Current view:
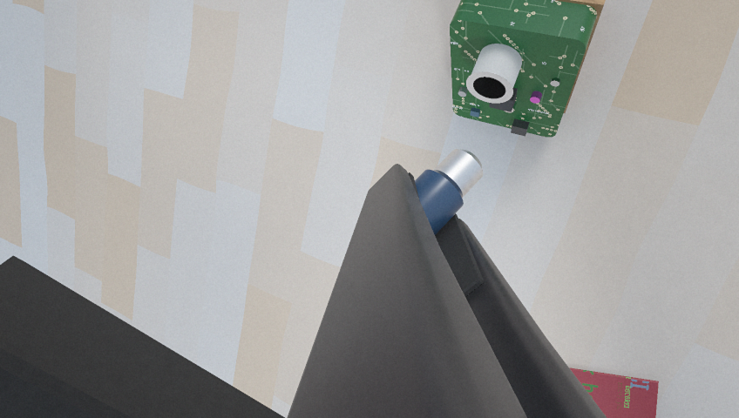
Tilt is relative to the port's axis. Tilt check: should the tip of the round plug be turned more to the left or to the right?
left
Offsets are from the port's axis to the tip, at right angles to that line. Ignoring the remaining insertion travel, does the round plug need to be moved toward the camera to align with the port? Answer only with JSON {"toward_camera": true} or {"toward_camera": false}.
{"toward_camera": false}
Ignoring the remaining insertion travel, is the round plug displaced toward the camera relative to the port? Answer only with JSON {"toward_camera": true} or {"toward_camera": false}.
{"toward_camera": true}
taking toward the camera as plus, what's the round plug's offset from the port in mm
+21.5 mm
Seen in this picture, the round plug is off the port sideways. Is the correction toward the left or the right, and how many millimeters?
Toward the left, 3.4 mm
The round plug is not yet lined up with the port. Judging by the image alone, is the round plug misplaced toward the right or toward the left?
Toward the right
